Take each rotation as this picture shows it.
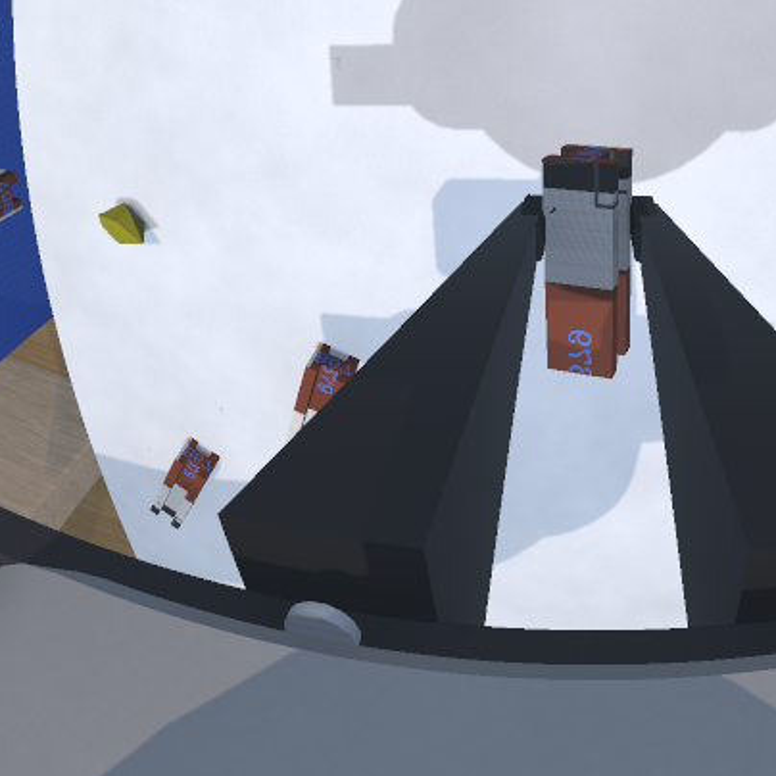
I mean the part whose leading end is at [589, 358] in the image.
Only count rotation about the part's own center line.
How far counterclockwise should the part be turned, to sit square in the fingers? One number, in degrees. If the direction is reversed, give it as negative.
18
